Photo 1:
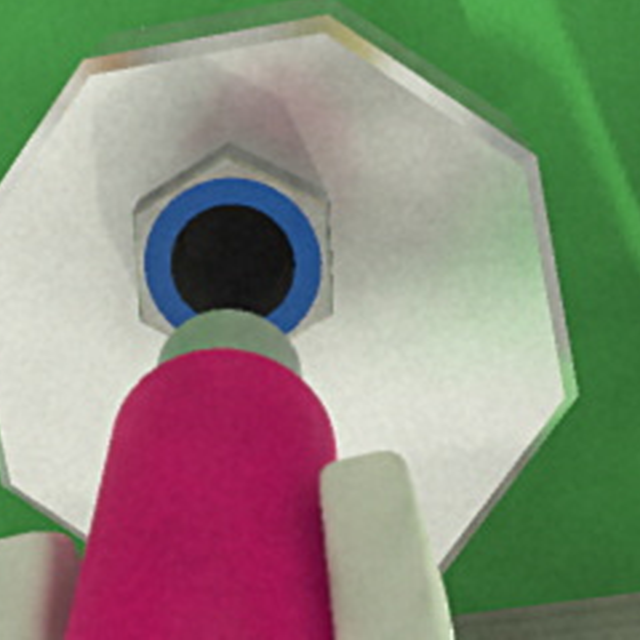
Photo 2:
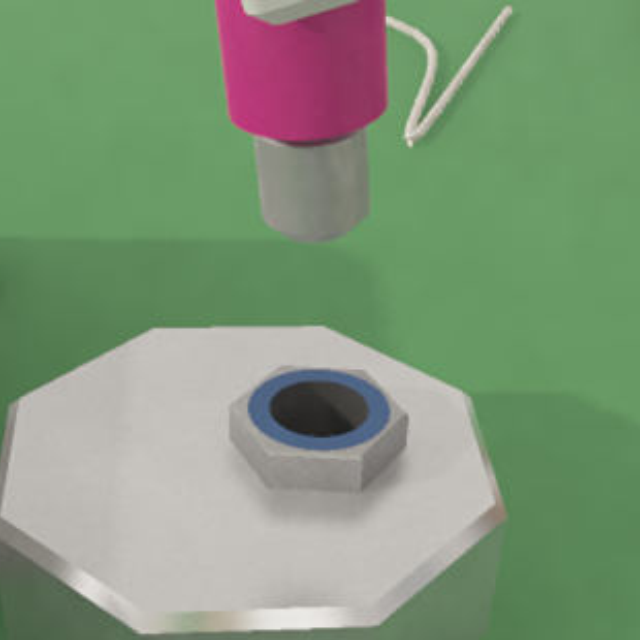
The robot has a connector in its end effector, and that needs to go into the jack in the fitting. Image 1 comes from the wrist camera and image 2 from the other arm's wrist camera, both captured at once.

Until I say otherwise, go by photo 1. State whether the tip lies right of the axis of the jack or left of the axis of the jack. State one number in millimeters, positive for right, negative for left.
1.5
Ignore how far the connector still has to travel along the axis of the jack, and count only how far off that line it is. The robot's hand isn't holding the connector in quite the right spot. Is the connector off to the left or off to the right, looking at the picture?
It's off to the right.
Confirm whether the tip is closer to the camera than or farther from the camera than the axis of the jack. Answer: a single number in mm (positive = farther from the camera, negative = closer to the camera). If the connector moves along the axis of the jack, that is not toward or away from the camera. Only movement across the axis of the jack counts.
0.8
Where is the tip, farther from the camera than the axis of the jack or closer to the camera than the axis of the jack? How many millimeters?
farther, 0.8 mm
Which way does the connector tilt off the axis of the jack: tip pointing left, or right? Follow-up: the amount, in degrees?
left, 2.6 degrees
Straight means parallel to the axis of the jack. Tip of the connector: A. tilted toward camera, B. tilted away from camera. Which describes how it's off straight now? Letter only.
A
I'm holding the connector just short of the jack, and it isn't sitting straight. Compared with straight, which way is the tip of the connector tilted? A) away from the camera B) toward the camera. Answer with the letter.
B
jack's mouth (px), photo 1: [232, 264]
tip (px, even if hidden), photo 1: [229, 367]
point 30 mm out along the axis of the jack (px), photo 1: [211, 371]
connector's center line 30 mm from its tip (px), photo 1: [213, 579]
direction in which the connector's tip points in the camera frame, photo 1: [0.05, -0.21, 0.98]
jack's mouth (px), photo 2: [319, 408]
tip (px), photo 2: [317, 224]
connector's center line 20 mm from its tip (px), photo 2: [304, 49]
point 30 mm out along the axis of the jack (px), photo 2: [328, 192]
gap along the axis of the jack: 26.6 mm
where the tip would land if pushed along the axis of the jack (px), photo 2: [310, 413]
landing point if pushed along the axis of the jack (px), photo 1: [245, 274]
